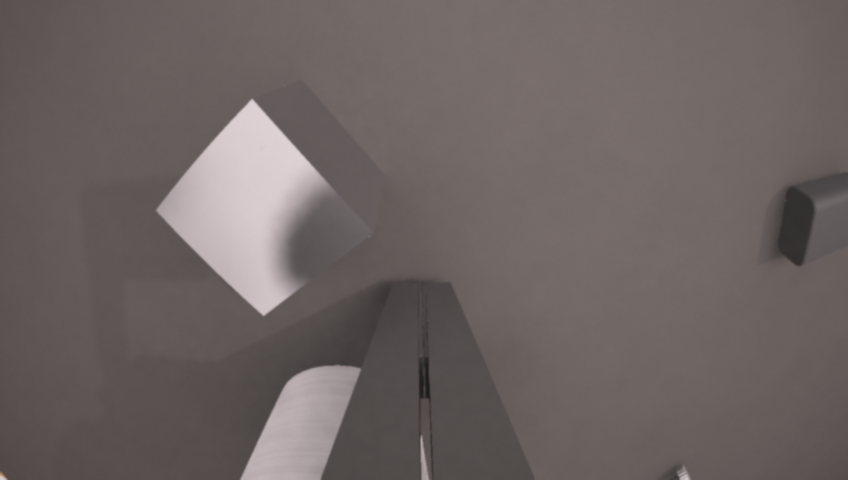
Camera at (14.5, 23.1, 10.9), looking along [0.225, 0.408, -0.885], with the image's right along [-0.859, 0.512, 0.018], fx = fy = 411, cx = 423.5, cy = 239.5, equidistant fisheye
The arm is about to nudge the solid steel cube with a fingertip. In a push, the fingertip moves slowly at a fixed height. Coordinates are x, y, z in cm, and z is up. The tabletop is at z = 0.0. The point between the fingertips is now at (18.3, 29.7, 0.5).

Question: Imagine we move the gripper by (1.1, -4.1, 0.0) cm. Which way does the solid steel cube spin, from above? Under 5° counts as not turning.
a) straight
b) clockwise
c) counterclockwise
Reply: b

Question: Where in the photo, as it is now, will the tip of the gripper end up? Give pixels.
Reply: (313, 217)

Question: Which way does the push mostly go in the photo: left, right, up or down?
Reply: left

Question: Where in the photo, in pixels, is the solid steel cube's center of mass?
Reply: (279, 189)

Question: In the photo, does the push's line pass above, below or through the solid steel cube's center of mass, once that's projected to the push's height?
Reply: Below it
